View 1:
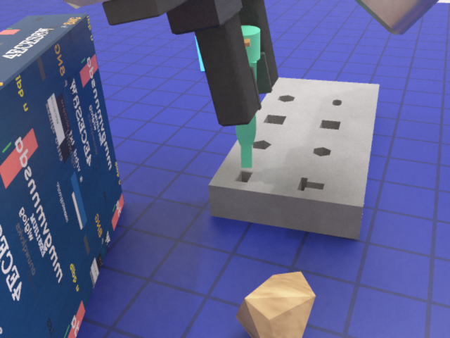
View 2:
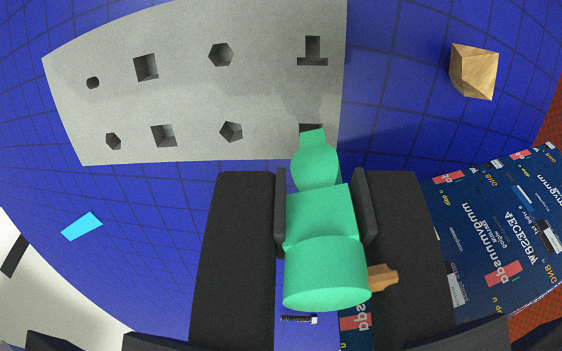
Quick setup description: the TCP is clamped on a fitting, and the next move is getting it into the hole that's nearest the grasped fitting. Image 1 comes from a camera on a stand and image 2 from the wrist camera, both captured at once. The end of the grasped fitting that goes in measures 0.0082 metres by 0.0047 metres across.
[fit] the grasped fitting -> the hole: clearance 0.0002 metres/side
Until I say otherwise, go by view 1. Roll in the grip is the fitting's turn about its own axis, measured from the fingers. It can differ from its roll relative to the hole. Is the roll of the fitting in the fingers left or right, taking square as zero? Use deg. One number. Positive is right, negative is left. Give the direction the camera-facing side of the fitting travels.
15

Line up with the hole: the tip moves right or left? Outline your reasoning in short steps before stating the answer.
Tip at [246, 163], hole at [244, 176]
Gap along the axis ≈ 6.8 mm
Pushed straight in, it lands at [247, 176]
Its miss has a component of 2.9 px right
Scale that way ≈ 2.27 px/mm
Offset = 2.9 / 2.27 = 1.3 mm
=> left

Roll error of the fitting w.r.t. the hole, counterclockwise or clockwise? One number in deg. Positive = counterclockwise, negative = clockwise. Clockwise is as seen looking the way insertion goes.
15

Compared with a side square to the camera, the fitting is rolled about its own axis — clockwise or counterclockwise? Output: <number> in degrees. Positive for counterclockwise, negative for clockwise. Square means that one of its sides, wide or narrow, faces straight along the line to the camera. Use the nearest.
-1

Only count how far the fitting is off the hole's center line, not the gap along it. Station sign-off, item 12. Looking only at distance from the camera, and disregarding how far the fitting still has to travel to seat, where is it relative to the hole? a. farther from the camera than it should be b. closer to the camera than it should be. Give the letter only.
b

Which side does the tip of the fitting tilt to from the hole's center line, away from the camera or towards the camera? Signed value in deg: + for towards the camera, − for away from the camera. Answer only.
1

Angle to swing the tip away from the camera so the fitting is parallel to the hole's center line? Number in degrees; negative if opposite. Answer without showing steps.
1
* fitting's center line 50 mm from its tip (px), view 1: [244, 48]
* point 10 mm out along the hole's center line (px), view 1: [243, 156]
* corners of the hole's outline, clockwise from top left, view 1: [241, 170], [252, 171], [247, 182], [235, 180]
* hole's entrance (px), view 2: [310, 130]
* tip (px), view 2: [312, 135]
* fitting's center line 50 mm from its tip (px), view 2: [324, 268]
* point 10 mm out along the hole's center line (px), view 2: [312, 144]
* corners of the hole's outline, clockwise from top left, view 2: [299, 124], [322, 124], [321, 136], [299, 136]
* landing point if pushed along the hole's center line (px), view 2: [311, 126]
